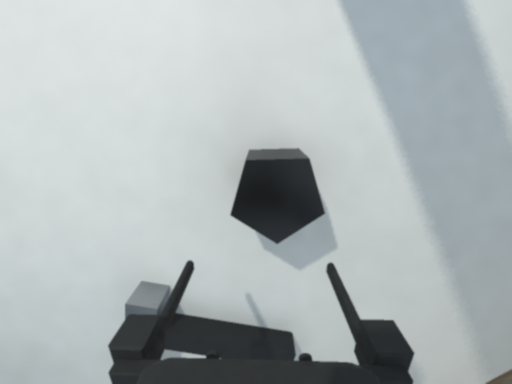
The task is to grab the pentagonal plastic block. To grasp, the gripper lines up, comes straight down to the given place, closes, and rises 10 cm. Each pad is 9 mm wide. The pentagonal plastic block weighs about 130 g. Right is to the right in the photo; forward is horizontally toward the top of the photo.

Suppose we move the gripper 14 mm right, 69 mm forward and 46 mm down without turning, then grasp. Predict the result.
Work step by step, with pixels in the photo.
Open fingertips: (220, 154) and (336, 155)
Their height above the table: 18 mm
Way in: clear.
The fingers overlap it by 27 mm from their tips.
Width at the pads: 44 mm
Once gripped, the pads press on it about 20° from head-on.
Weight: about 130 g
Center of mass: (275, 189), 28 mm horizontally from the middle of where it's gripped
The pads can hold that.
Answer: It's held firmly, and lifts cleanly.
